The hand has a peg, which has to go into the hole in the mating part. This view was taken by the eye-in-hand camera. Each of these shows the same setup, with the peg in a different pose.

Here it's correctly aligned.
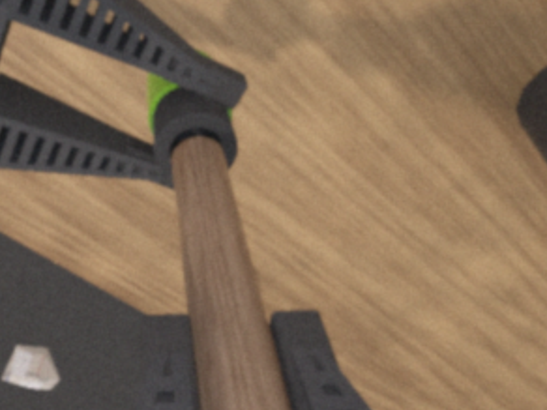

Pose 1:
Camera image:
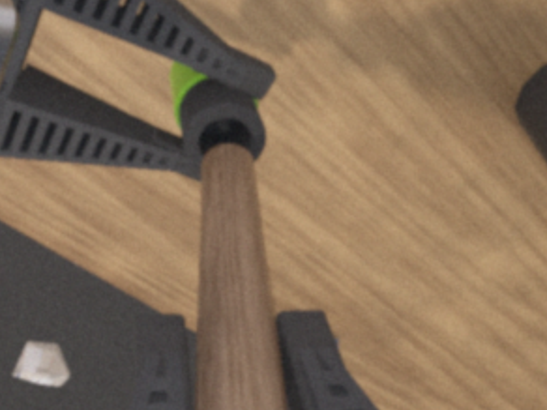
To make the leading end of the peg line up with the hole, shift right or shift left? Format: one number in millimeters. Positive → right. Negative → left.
+1
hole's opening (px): (225, 141)
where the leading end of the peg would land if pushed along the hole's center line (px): (224, 154)
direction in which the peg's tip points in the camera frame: [0.06, -0.54, 0.84]
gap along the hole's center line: 8 mm

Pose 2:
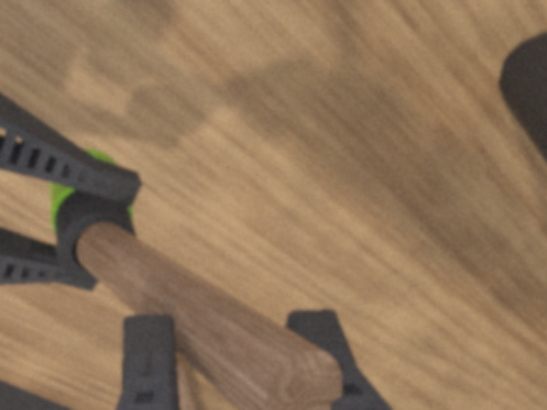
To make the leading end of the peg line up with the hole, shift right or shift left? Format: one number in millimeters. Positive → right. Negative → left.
-1
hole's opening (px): (98, 250)
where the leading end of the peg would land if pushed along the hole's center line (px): (100, 238)
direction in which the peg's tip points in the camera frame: [-0.46, -0.16, 0.88]
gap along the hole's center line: 6 mm

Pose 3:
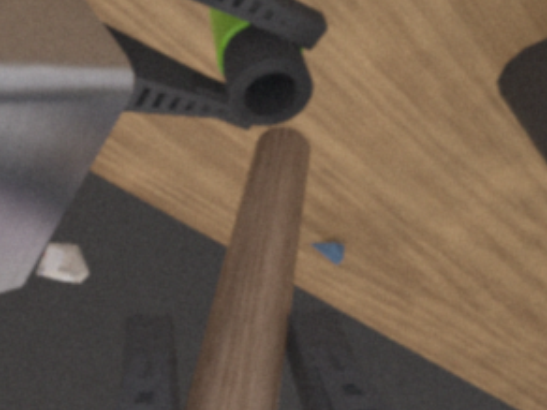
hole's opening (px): (271, 95)
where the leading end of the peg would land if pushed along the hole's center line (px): (271, 109)
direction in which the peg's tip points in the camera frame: [0.27, -0.61, 0.75]
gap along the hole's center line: 19 mm
